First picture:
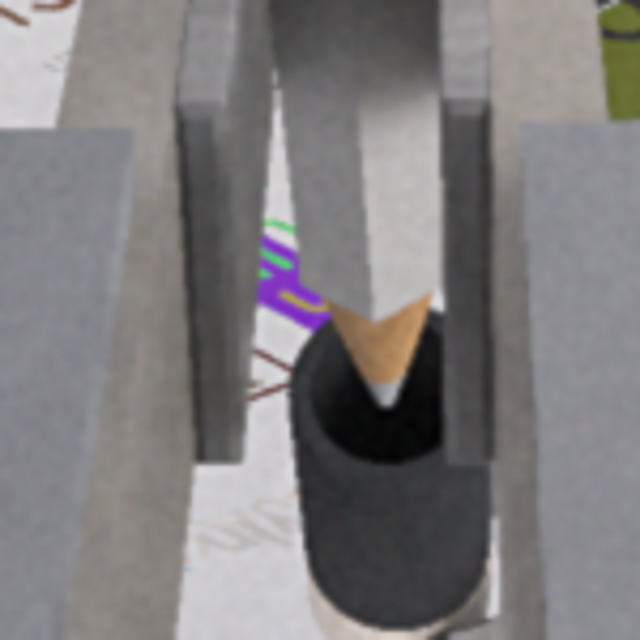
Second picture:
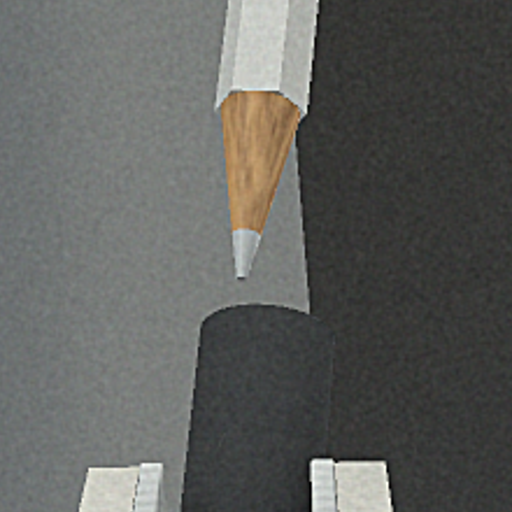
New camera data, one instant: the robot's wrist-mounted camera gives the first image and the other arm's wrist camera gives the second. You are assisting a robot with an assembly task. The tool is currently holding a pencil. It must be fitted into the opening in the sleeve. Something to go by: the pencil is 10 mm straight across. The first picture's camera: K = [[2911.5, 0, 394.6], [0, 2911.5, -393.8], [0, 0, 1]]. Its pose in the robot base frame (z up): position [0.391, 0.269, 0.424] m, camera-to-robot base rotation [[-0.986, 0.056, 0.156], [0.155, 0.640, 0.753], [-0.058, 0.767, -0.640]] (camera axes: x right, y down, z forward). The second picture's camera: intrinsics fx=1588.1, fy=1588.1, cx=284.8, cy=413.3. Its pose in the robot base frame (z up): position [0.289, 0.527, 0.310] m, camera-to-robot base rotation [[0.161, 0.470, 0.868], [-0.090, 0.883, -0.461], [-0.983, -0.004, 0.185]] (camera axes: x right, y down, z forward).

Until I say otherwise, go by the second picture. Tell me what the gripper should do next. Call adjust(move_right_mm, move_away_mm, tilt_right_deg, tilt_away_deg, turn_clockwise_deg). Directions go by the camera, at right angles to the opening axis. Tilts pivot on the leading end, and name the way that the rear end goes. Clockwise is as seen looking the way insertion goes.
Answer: adjust(3.2, -0.7, -1, 0, 0)
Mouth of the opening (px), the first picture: (389, 390)
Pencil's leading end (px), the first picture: (385, 397)
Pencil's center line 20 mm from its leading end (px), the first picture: (374, 241)
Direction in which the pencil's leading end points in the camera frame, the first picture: [0.03, 0.66, 0.75]
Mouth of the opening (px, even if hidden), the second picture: (268, 330)
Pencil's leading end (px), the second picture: (241, 278)
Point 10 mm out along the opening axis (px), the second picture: (276, 240)
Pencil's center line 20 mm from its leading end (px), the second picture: (260, 108)
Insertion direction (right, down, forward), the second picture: [-0.08, 0.94, -0.34]
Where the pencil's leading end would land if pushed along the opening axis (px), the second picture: (236, 329)
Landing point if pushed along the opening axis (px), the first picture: (387, 437)
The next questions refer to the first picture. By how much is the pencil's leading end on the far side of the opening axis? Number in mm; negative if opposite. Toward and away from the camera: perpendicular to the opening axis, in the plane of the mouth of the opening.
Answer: -3.3
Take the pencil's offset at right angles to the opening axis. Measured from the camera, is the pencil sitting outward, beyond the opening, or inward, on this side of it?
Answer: Inward
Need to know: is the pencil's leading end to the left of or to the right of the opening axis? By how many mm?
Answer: 0.3 mm left
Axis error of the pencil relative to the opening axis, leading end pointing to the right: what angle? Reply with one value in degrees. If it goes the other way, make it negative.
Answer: +0.3
